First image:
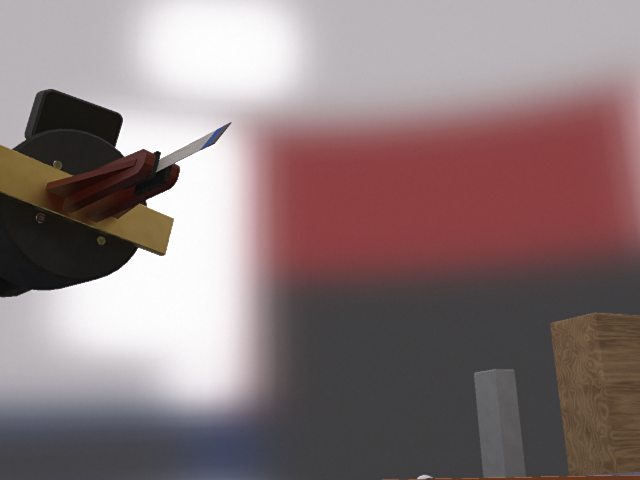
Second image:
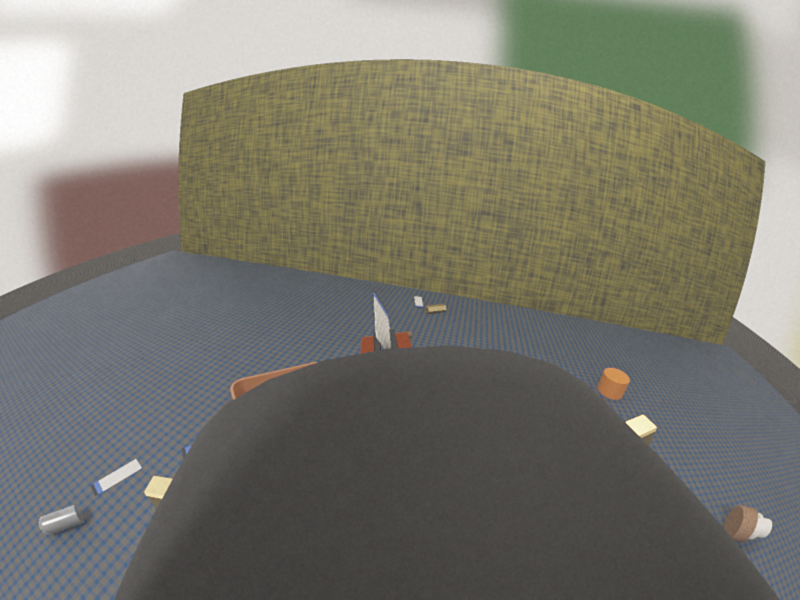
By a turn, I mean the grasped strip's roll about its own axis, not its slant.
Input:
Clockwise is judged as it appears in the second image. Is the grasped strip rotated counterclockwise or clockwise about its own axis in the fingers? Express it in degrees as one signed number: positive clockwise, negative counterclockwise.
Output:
-24

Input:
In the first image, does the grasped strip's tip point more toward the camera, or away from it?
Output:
toward

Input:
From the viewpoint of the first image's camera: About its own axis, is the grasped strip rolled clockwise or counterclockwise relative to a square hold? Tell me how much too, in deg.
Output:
24 deg clockwise
